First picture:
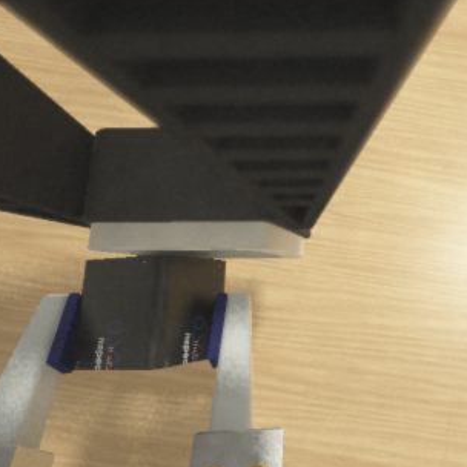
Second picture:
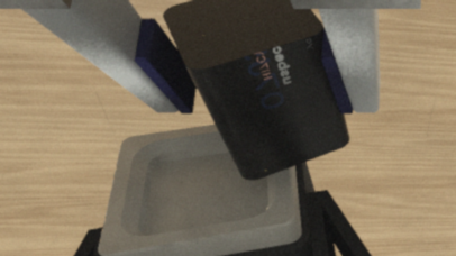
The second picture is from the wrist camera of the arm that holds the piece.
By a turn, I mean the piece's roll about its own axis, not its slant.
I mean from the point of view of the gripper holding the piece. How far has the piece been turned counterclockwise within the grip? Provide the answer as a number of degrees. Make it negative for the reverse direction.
29.2

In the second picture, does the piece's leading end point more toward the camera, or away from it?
away

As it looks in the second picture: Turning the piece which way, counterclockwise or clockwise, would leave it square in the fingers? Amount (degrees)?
clockwise, 29.2°

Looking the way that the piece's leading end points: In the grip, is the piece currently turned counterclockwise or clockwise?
counterclockwise
